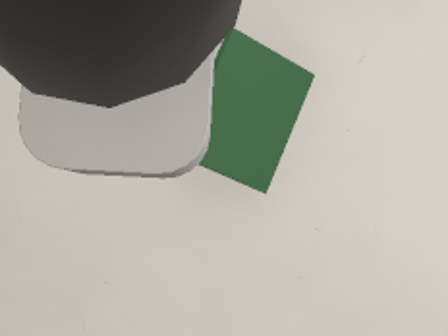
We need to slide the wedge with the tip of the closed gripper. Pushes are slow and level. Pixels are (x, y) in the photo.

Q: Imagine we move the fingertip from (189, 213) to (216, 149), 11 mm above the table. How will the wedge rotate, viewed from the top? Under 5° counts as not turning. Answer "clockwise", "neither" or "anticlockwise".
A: neither
